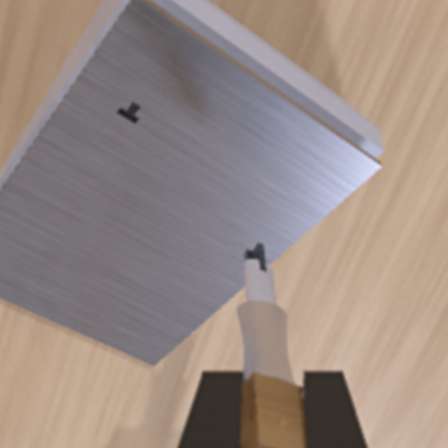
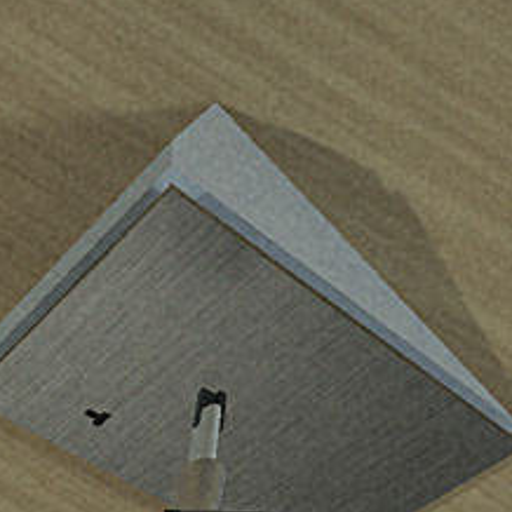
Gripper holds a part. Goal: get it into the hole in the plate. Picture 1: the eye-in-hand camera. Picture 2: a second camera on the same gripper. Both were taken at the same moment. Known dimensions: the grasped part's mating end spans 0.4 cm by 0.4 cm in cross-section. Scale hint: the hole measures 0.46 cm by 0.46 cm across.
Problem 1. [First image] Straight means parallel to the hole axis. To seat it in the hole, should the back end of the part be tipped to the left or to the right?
left

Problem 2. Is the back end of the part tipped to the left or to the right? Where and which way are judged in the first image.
right

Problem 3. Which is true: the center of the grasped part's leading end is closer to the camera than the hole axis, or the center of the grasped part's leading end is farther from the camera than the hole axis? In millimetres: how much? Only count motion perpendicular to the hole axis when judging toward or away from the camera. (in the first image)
Farther, 17.0 mm

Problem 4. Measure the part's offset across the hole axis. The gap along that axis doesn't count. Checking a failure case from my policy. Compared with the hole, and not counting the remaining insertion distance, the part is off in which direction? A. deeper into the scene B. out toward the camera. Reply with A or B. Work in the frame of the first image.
A

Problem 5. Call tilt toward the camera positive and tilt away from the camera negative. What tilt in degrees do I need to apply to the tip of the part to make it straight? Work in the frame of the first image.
+6°

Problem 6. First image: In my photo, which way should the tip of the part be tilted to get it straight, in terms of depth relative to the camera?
Toward the camera
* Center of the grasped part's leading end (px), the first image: [256, 249]
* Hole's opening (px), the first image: [131, 111]
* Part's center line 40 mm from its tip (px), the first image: [270, 400]
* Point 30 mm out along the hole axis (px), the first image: [107, 206]
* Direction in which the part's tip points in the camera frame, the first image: [-0.08, -0.64, 0.77]
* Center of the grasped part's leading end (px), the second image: [210, 394]
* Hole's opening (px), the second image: [96, 416]
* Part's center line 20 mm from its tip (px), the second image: [198, 482]
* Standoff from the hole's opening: 18.5 mm
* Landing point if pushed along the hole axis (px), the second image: [210, 321]
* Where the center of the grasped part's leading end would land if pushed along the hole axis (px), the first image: [257, 192]

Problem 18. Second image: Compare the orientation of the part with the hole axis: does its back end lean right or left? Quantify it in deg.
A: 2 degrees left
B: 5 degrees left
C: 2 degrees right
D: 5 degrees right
B

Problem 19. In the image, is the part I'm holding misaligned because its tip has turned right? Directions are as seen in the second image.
Yes
